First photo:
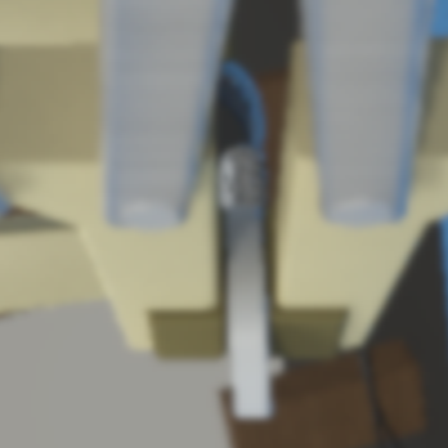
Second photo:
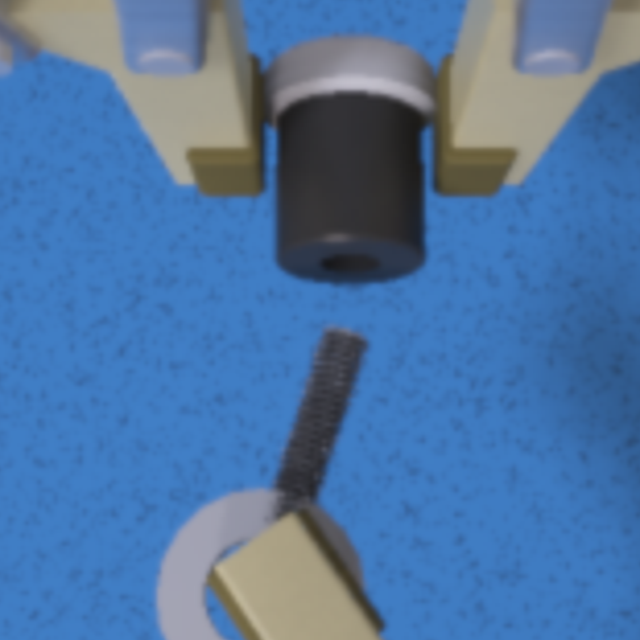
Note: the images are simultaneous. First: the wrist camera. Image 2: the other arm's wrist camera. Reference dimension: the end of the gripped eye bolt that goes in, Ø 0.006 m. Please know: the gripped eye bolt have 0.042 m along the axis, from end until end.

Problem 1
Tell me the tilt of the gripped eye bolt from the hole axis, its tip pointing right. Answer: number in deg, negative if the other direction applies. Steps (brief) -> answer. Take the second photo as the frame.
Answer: Tip at (346,334)
20 mm back along its center line: (293,499)
If it were straight, that would be at (347,508)
The difference has a component of 54.9 px left
At about 8.99 px/mm, that's 54.9 / 8.99 = 6.1 mm
Its rear end leans asin(6.1 / 20) = 18° that way, so its tip points right
Answer: +18

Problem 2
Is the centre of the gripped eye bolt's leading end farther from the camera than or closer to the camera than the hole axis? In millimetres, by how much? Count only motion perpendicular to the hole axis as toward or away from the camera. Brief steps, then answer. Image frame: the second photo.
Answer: The second photo: tip at (346,334), hole at (350,263)
The first photo: tip at (243,166), hole at (186,156)
Let g be the gap along the axis, d the offset away from the second photo's camera, and s the offset to the right in the second photo
s ≈ -0.5 mm
In the second photo it looks 8.3 mm out along the axis: 0.95 g + 0.31 d = 8.3
In the first photo it looks 7.1 mm across the axis (right is positive): 0.96 d - 0.29 s = 7.1
Solving: g = 6.4 mm, d = 7.2 mm
Answer: 7.2 mm farther

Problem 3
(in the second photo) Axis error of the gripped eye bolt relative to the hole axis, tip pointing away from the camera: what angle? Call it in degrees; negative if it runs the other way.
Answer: 0
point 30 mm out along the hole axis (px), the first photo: (174,214)
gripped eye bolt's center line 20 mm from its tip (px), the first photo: (246,255)
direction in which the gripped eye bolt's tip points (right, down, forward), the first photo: [0.02, -0.64, 0.77]
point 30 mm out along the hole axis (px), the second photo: (352,533)
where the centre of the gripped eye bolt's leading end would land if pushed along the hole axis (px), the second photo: (346,283)
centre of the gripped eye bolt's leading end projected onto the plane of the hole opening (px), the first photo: (243,155)

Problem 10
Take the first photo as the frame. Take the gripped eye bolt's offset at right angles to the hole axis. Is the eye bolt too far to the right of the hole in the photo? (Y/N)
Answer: Y

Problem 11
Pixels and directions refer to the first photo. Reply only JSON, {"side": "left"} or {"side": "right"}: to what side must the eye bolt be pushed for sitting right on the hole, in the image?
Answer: {"side": "left"}

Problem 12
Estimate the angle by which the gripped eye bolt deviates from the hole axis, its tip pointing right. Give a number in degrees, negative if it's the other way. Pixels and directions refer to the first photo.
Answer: -2
